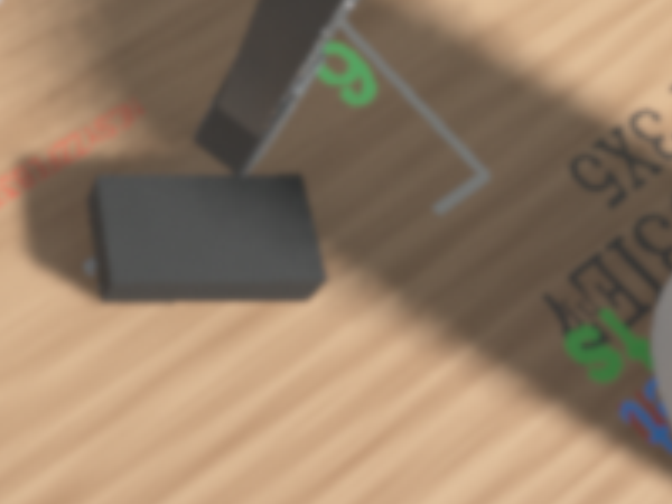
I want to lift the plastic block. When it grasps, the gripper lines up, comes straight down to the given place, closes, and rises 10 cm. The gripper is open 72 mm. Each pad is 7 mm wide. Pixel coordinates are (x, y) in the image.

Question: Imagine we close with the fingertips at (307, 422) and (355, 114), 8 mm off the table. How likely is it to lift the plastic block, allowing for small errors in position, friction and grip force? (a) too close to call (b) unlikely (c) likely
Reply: b
